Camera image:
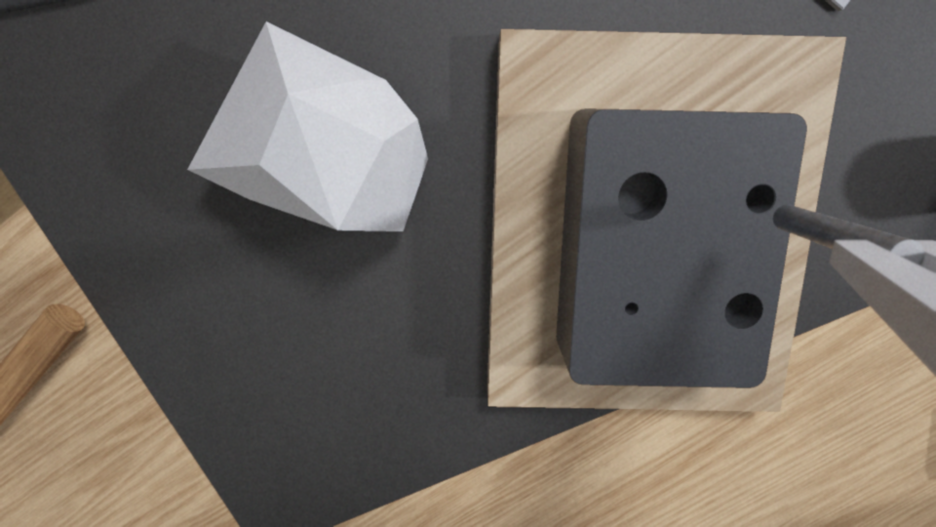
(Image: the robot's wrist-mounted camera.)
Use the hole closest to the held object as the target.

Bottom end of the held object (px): (785, 217)
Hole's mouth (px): (760, 199)
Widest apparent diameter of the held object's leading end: 27 px
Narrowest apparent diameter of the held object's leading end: 24 px
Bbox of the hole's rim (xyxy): [746, 184, 775, 213]
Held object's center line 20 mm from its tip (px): (827, 231)
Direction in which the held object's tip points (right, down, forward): [0.00, -0.25, 0.97]
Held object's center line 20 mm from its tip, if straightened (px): (827, 231)
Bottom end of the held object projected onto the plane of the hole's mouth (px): (740, 201)
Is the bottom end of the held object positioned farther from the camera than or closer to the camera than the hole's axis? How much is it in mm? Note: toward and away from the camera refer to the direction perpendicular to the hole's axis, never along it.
6 mm closer
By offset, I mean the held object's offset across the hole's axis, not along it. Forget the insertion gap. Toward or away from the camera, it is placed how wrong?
Too much toward the camera
